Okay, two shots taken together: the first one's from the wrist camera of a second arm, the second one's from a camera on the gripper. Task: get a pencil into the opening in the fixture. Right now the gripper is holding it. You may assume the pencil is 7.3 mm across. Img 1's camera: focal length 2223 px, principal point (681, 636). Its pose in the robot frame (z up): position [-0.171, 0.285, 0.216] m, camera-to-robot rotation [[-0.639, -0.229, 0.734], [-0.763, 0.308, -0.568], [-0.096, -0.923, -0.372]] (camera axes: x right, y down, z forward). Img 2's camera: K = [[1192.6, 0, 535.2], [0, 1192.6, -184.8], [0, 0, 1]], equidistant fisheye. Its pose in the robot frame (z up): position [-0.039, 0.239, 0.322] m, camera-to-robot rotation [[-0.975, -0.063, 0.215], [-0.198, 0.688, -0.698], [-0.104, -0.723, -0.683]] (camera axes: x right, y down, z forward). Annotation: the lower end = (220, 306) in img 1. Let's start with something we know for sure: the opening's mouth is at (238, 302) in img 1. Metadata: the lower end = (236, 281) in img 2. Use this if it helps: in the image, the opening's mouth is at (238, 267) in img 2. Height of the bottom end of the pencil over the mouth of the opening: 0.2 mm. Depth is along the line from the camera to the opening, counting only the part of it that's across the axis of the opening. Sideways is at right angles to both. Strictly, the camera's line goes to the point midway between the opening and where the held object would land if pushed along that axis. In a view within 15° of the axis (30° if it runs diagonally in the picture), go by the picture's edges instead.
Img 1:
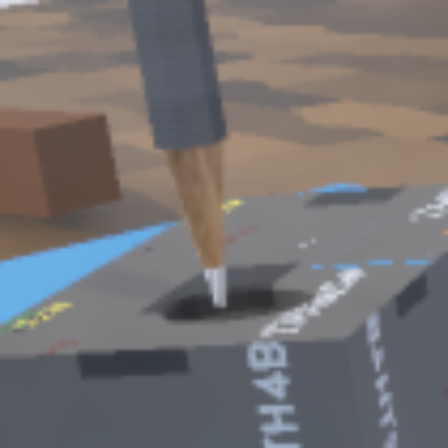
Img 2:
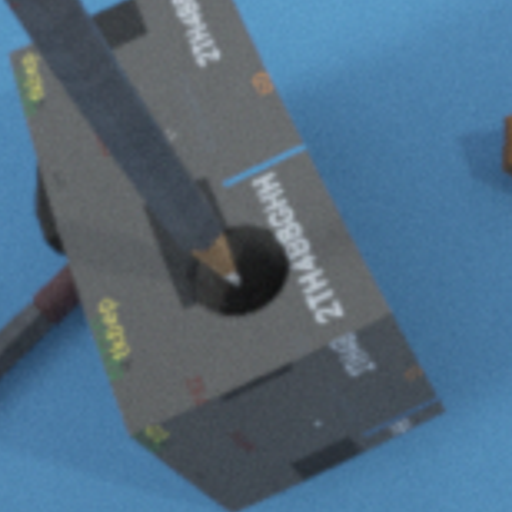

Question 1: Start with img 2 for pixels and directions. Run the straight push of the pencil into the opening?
Yes. It's lined up and straight, so push it straight in.
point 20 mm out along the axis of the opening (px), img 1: (204, 105)
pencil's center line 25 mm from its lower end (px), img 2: (177, 200)
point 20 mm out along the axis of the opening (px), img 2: (193, 204)
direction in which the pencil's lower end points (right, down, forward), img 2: [0.11, 0.72, 0.68]
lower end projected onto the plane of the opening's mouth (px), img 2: (236, 281)
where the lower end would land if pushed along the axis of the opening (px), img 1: (220, 307)
